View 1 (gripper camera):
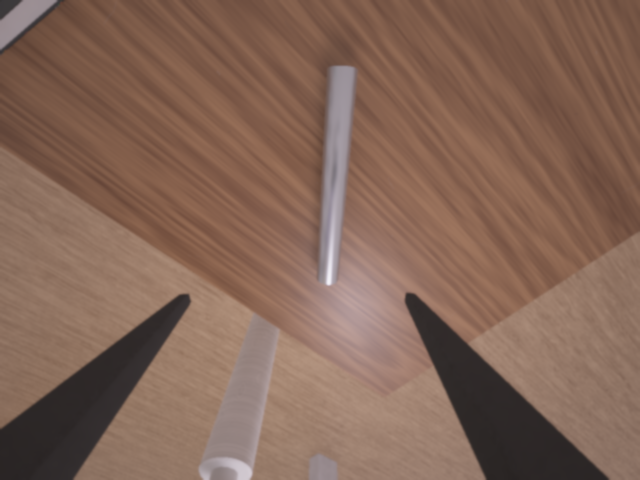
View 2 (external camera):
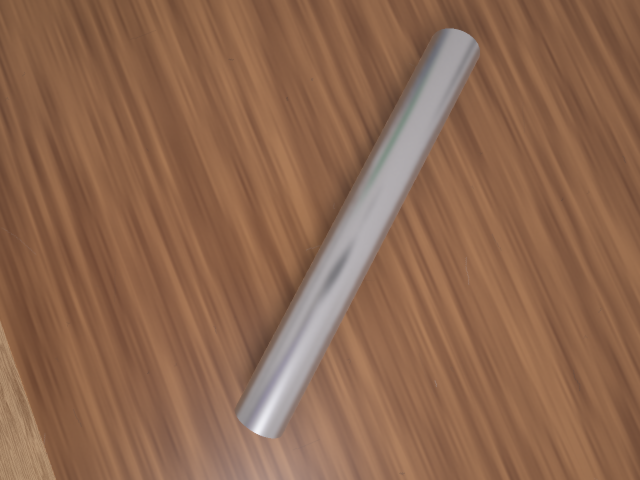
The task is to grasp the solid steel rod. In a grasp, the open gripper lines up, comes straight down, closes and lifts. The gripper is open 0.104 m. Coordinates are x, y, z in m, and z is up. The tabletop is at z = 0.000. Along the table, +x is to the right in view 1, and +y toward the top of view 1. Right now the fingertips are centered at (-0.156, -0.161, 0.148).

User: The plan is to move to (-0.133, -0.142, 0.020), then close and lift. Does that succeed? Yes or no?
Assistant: No

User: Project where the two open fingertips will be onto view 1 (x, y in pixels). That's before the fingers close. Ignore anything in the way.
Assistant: (275, 195) and (388, 195)

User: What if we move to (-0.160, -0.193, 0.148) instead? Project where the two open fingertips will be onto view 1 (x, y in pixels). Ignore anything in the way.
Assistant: (194, 346) and (388, 345)

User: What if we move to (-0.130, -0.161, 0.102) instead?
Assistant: (262, 254) and (422, 254)

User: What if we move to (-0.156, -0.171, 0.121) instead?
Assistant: (214, 283) and (388, 282)

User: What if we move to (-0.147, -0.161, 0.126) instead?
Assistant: (223, 273) and (407, 273)

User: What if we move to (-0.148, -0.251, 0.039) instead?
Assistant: (265, 303) and (366, 303)

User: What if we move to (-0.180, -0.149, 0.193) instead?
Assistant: (26, 358) and (377, 356)

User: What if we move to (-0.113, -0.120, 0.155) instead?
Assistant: (268, 221) and (533, 220)

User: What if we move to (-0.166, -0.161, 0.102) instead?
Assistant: (207, 254) and (367, 254)
